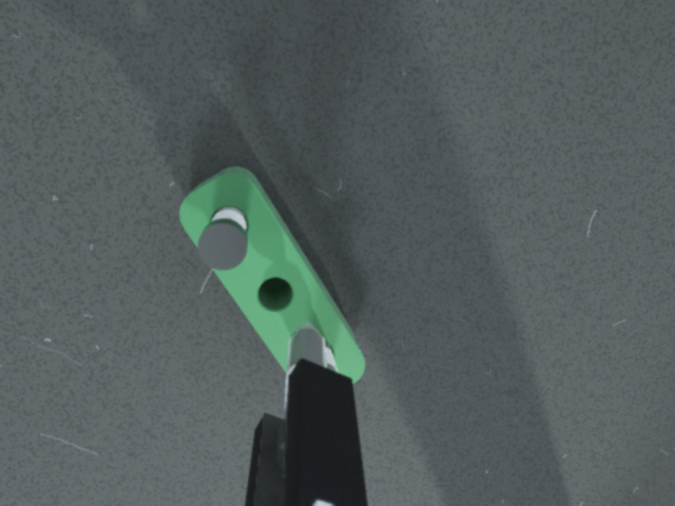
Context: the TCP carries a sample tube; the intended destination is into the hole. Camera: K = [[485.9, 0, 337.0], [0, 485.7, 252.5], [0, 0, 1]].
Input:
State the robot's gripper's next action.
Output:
Tilt the sample tube's rear end 6.8 degrees right and 9.6 degrees to the near side, pivoting on its leading end. Move the sample tube 10.5 mm left and 7.7 mm to the near side. Then push it straight in.
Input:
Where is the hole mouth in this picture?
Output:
[275, 294]
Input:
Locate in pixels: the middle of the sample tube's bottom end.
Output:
[306, 325]
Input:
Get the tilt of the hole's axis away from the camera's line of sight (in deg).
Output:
19.9 degrees
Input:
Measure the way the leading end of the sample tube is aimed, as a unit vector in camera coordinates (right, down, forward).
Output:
[-0.05, -0.43, 0.90]
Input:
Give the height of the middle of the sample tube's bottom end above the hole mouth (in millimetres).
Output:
19.7 mm
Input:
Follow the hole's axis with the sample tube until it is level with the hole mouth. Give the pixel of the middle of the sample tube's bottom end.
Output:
[302, 306]
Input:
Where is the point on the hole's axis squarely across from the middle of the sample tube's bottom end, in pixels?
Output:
[277, 311]
